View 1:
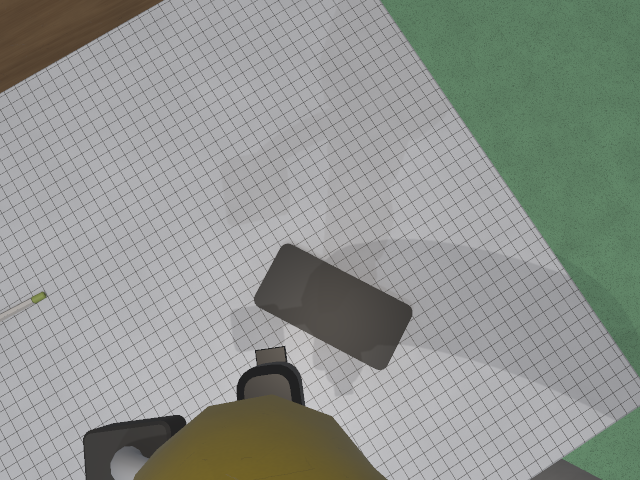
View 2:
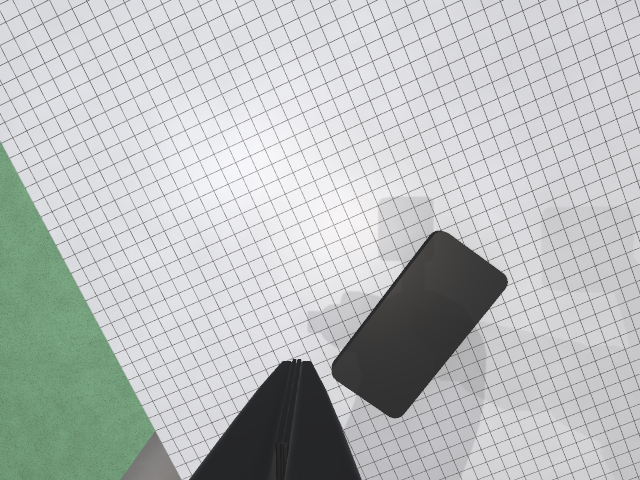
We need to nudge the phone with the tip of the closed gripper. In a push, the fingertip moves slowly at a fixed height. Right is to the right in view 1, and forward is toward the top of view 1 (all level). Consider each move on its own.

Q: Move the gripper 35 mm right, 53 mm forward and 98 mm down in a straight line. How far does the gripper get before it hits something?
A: All the way

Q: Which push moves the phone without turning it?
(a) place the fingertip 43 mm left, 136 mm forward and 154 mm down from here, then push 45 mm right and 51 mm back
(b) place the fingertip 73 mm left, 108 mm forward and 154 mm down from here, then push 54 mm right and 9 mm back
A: (b)

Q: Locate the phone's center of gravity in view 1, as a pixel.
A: (333, 306)

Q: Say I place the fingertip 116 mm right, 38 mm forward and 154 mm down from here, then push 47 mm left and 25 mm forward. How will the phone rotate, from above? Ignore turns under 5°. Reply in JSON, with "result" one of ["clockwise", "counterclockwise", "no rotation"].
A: {"result": "no rotation"}

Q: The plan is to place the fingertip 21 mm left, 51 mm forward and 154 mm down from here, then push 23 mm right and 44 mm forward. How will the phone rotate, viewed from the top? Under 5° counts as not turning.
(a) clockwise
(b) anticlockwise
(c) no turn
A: a

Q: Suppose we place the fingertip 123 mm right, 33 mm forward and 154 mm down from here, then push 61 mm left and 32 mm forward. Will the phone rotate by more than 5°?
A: No.
